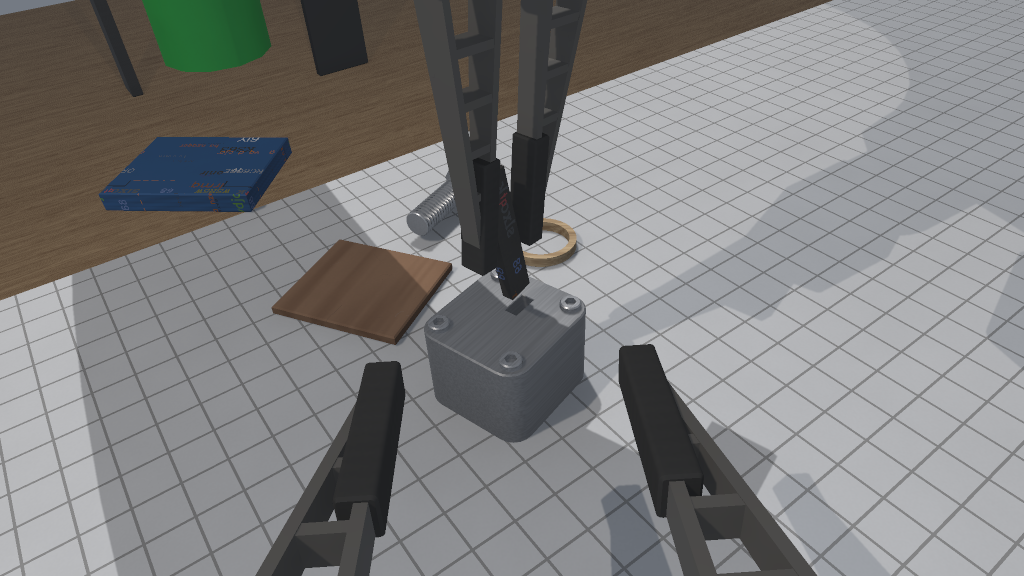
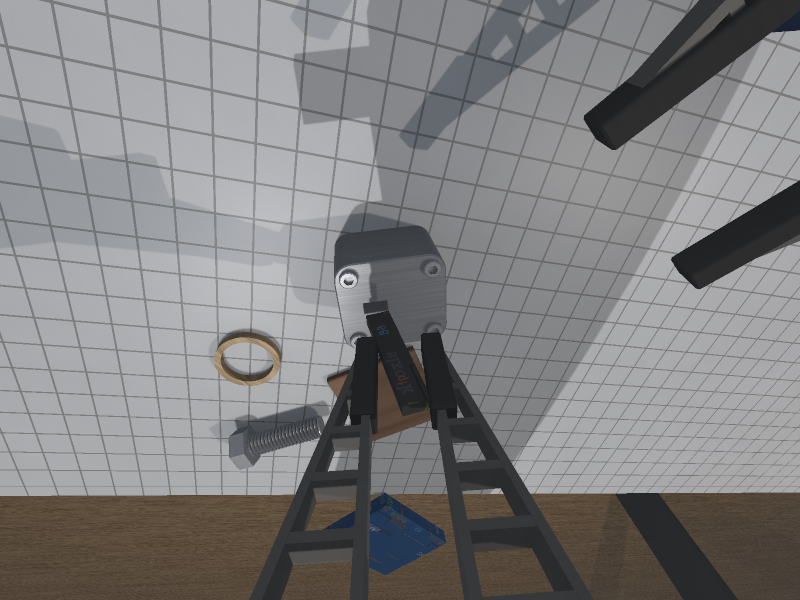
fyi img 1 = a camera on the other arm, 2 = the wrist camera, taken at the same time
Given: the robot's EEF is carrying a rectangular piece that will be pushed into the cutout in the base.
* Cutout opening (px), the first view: (519, 304)
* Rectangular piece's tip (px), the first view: (516, 289)
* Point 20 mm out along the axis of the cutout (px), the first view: (516, 254)
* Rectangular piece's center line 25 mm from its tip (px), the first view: (501, 229)
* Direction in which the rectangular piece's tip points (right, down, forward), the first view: [0.17, 0.70, 0.69]
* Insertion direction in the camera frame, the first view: [0.04, 0.77, 0.63]
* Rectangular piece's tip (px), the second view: (377, 317)
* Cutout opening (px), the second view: (375, 307)
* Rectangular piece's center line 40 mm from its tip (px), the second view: (411, 394)
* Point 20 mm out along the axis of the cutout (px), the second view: (380, 338)
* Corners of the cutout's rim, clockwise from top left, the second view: (363, 303), (387, 300), (388, 310), (364, 313)
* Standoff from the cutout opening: 6.1 mm
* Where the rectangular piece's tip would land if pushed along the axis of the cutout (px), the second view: (376, 308)
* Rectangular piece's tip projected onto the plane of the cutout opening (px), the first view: (517, 304)
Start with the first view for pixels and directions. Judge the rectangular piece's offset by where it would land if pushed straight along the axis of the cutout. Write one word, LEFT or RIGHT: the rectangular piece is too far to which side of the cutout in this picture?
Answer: LEFT
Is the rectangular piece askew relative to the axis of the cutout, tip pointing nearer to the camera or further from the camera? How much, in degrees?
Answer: Further, 5°
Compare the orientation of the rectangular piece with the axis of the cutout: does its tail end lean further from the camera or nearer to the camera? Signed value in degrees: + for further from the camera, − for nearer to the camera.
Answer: -5
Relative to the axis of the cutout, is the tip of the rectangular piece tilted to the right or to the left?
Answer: Right
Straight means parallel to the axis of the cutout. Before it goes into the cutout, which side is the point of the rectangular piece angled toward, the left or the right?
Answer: It's angled toward the right.
